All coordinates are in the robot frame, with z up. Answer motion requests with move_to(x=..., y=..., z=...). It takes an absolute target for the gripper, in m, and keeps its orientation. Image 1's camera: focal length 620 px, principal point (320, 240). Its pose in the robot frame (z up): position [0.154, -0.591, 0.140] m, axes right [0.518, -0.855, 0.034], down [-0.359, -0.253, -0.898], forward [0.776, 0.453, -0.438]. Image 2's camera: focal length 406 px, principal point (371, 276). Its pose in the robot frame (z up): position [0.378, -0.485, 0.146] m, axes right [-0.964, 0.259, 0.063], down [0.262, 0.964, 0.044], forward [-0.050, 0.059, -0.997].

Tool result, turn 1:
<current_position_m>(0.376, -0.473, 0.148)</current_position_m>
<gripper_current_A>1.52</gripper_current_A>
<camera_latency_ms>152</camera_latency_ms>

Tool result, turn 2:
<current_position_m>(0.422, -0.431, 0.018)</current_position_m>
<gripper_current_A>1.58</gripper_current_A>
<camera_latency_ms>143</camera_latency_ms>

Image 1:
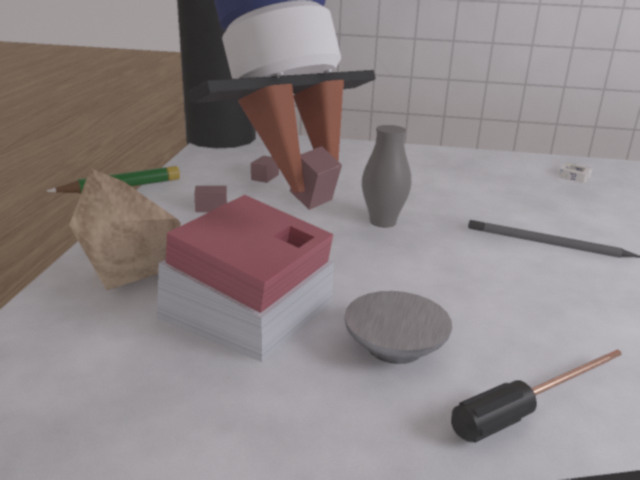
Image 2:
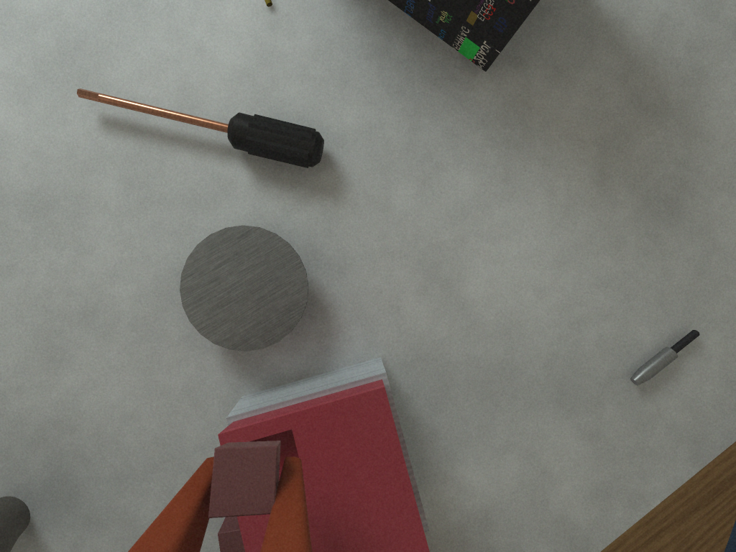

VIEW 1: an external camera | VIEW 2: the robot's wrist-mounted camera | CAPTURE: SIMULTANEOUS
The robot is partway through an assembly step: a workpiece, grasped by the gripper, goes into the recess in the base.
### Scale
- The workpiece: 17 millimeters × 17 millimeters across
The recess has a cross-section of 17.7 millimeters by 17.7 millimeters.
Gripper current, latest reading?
1.58 A

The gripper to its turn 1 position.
move_to(x=0.376, y=-0.473, z=0.148)

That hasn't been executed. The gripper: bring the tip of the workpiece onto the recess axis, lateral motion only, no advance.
move_to(x=0.422, y=-0.425, z=0.019)
